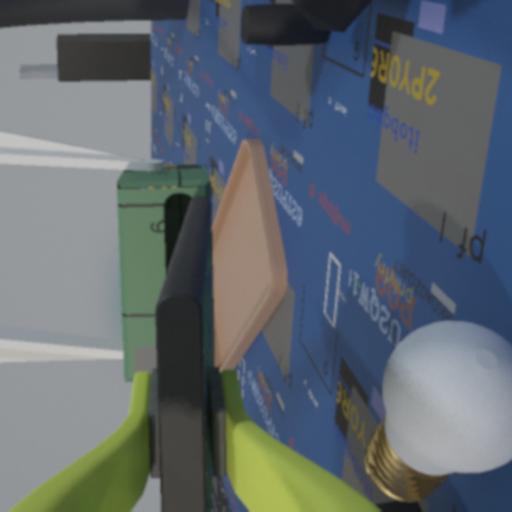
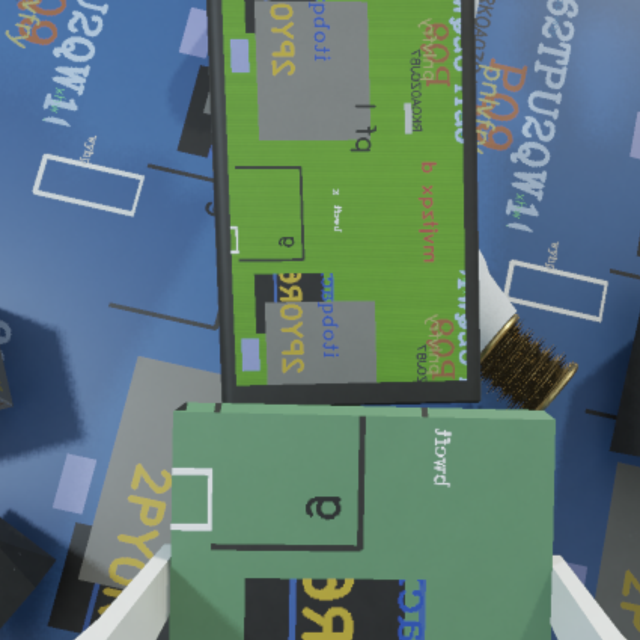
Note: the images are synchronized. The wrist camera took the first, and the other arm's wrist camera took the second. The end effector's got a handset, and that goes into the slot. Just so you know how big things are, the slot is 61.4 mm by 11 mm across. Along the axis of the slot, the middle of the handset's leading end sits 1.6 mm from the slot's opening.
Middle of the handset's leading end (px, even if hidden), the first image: (202, 279)
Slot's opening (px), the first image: (181, 280)
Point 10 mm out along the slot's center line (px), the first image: (181, 289)
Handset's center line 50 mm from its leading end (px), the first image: (198, 322)
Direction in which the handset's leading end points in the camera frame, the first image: [0.05, -0.09, 0.99]
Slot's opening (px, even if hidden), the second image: (357, 411)
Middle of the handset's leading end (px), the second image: (352, 405)
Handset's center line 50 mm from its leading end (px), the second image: (346, 177)
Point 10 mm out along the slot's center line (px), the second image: (358, 364)
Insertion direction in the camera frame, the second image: [-0.02, 1.00, 0.01]
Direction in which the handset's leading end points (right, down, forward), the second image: [0.02, 1.00, 0.07]
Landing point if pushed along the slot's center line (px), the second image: (352, 413)
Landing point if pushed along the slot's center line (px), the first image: (202, 278)

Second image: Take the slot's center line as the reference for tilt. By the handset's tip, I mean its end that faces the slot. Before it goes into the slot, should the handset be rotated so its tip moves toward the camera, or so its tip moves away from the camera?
It should be rotated so its tip moves toward the camera.

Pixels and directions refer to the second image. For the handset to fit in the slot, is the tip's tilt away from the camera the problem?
Yes

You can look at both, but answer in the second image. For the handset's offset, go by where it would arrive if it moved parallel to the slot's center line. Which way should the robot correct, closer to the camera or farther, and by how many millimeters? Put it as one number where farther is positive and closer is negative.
-7.2 mm

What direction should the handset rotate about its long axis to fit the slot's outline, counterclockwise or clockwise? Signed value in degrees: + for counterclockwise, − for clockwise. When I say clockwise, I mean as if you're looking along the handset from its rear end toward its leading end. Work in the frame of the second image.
0

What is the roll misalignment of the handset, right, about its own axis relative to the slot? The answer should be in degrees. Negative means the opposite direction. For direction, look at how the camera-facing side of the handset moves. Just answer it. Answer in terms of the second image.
0

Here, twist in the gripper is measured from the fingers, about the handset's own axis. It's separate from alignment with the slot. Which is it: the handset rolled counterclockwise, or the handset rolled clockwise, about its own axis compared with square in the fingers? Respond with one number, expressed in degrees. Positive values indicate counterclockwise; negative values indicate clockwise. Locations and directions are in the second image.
0

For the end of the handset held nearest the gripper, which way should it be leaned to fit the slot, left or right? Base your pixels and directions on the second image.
right

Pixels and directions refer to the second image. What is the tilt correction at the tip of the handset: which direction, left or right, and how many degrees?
Left, 3°
